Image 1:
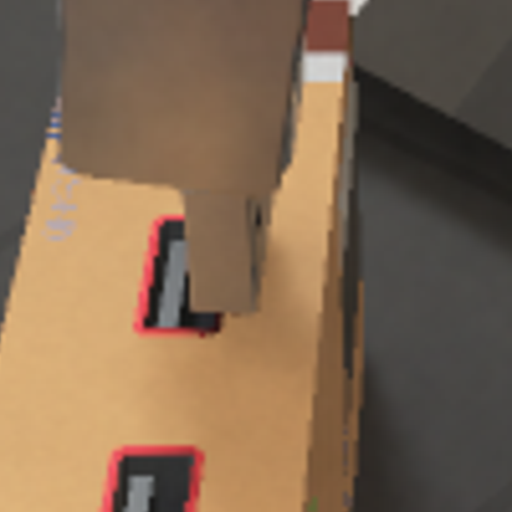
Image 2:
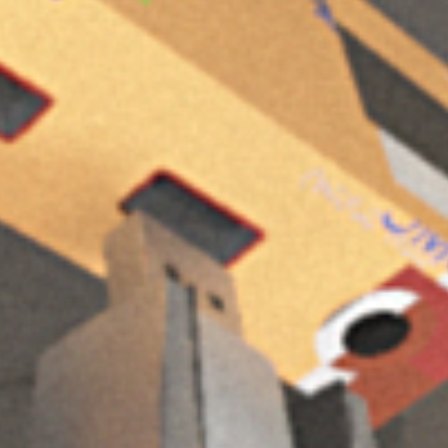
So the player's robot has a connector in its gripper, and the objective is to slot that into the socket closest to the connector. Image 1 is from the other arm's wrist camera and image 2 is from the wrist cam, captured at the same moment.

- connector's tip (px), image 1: (233, 257)
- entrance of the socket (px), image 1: (186, 274)
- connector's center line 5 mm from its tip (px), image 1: (229, 201)
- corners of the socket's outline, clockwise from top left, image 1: (161, 220), (228, 220), (212, 331), (141, 330)
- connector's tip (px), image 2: (168, 255)
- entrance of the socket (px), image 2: (193, 221)
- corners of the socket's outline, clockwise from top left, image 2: (121, 206), (161, 171), (262, 235), (222, 266)
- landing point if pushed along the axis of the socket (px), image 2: (166, 243)
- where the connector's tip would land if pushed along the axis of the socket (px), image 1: (234, 274)
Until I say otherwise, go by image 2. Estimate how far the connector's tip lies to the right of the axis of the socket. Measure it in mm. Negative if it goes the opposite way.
-3
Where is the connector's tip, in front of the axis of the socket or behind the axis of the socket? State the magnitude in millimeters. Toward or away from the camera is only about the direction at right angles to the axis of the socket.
2 mm behind
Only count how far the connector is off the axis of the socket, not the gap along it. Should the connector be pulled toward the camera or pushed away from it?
pulled
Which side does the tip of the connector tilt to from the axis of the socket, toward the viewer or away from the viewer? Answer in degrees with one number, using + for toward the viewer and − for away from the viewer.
-2
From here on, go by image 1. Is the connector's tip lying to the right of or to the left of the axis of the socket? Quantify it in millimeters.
3 mm right
